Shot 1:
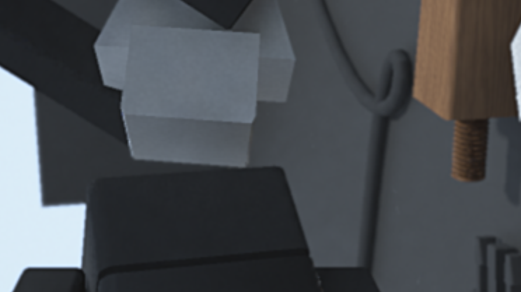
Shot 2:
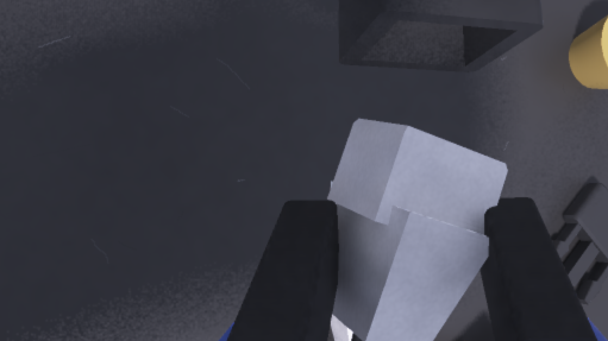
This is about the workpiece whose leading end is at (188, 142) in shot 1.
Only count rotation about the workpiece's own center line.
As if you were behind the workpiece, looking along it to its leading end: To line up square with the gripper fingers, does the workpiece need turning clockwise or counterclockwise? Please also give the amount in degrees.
28.7° counterclockwise
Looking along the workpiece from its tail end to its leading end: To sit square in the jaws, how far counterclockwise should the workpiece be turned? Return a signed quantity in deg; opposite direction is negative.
28.7
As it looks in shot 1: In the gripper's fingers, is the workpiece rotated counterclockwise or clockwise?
Counterclockwise
